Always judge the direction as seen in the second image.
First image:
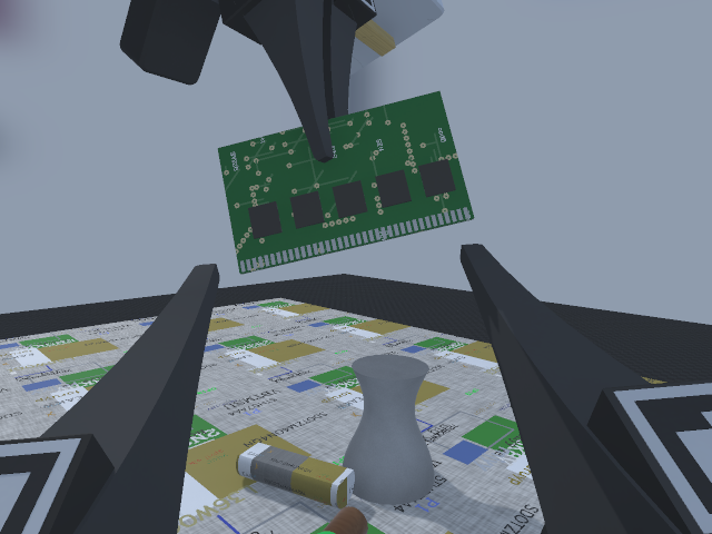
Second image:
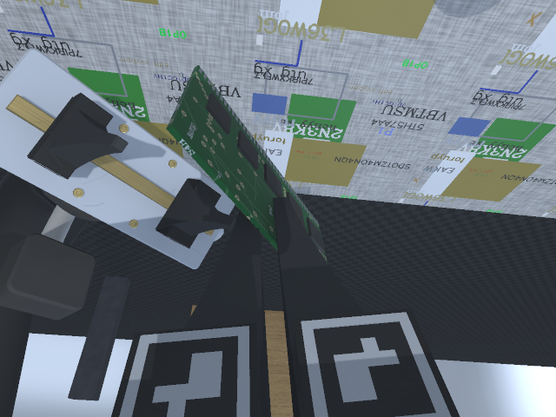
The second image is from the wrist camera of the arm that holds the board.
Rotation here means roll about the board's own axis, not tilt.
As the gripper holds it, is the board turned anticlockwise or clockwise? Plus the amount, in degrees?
Anticlockwise, 30 degrees
